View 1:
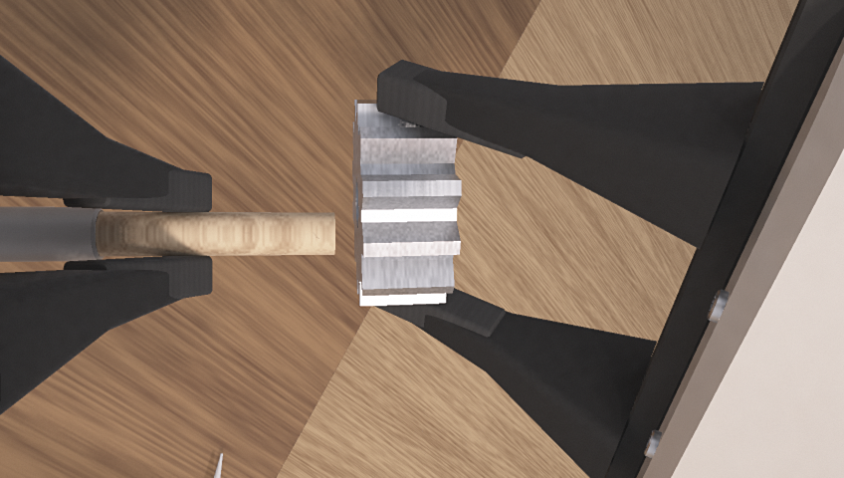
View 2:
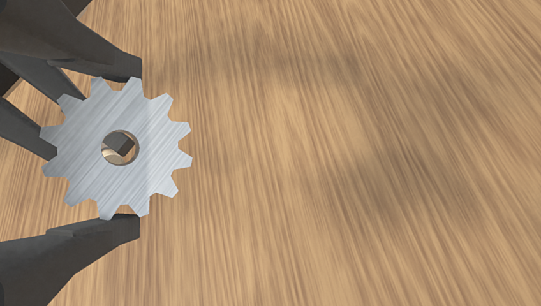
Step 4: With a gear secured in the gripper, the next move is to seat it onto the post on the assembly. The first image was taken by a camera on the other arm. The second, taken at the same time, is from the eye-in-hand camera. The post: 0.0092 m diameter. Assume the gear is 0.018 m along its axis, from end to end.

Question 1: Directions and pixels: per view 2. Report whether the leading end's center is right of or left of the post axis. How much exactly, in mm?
Right, 1.9 mm
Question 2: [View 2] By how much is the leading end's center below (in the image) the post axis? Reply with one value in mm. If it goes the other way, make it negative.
-7.0
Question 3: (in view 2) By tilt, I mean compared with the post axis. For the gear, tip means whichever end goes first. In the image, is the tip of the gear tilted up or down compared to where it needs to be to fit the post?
down
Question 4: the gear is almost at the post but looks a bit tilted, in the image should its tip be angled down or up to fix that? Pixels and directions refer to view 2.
its tip should be angled up.
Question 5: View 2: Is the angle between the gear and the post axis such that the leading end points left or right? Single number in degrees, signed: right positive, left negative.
1
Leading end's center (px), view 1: (357, 202)
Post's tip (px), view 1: (334, 233)
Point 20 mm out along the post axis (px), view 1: (424, 233)
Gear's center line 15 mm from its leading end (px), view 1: (426, 201)
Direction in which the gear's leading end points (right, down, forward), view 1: [-0.99, 0.02, -0.15]
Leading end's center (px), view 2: (118, 147)
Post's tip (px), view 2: (112, 167)
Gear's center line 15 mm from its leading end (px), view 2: (120, 147)
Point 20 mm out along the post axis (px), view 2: (115, 172)
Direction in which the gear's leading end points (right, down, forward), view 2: [-0.37, -0.01, 0.93]
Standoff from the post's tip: 4.7 mm
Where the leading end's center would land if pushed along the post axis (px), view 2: (117, 147)
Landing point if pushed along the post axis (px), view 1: (335, 202)
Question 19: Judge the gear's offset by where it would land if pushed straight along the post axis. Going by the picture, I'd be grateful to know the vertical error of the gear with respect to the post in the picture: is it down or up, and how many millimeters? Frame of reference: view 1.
Up, 6.7 mm
